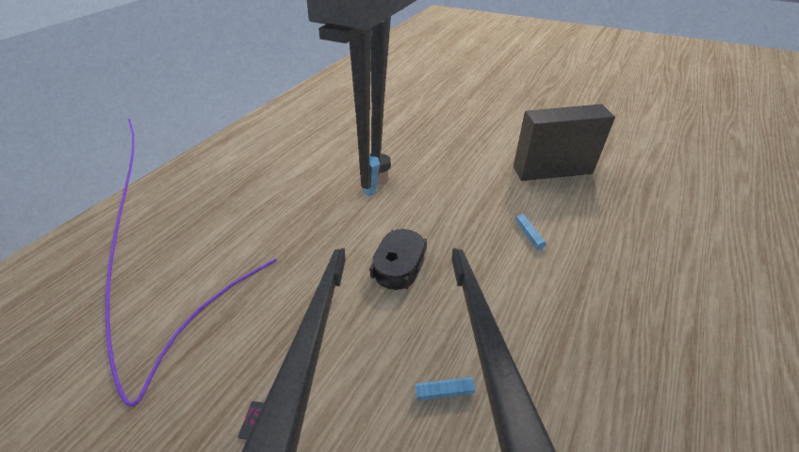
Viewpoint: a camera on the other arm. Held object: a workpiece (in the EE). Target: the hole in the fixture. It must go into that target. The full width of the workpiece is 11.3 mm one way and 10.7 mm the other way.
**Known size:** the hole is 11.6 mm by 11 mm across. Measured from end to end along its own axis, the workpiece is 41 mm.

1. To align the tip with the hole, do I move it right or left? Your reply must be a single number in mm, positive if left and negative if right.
-14
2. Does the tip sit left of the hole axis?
yes
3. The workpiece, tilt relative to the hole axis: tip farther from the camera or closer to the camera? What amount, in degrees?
farther, 15.9°
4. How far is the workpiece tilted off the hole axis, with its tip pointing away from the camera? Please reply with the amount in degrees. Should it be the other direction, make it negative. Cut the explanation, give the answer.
15.9
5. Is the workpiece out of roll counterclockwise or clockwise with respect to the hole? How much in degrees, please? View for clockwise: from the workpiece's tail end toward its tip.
counterclockwise, 2.1°
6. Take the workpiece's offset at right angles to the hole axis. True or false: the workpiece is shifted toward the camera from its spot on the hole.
False
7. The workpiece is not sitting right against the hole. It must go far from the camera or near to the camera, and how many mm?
Near to the camera, by 41 mm.
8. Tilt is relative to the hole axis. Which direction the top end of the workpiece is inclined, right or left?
It is inclined to the right.
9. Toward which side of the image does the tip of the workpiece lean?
Left
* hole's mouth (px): (391, 256)
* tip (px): (369, 191)
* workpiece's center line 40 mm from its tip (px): (372, 162)
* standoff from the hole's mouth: 44 mm
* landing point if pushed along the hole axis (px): (373, 226)
